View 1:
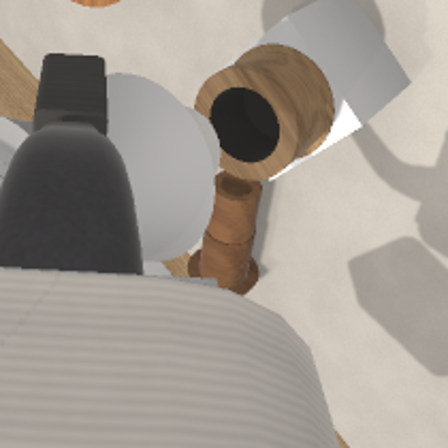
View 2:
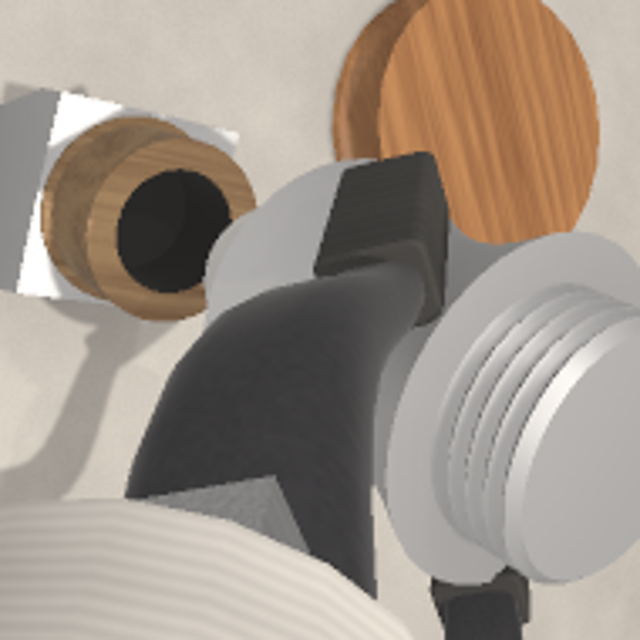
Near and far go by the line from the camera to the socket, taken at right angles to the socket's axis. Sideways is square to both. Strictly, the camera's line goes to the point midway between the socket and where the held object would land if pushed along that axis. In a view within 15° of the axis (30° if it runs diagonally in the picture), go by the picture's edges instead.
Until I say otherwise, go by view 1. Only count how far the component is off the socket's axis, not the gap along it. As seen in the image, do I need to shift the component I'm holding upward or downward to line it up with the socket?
downward
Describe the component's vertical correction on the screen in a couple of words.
Move it down
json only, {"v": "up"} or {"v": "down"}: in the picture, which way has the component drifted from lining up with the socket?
{"v": "up"}
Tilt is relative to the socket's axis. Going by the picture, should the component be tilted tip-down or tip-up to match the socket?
tip-up
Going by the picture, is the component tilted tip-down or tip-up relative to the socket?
tip-down
